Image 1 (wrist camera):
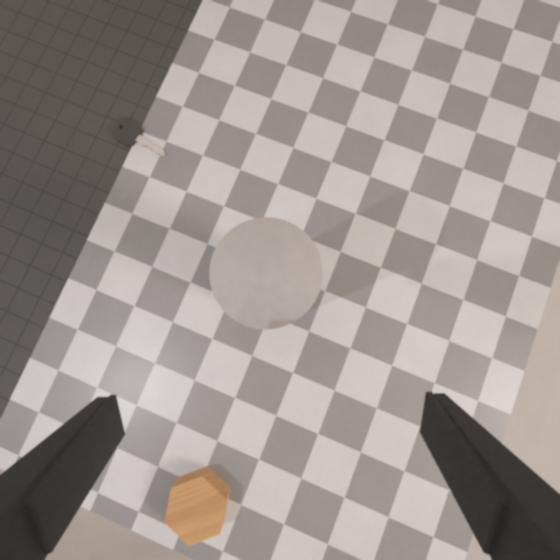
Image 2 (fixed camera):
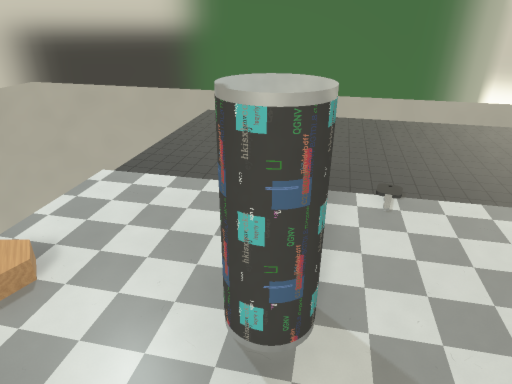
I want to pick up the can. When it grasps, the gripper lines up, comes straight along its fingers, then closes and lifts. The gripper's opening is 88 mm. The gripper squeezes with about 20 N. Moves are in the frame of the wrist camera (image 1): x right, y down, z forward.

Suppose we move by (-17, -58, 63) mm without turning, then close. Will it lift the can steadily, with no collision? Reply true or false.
true

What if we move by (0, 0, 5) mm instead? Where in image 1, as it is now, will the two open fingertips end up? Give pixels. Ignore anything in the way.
(129, 407) and (414, 405)

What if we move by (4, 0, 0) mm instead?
(135, 414) and (436, 411)

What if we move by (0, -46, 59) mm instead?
(183, 267) and (365, 264)
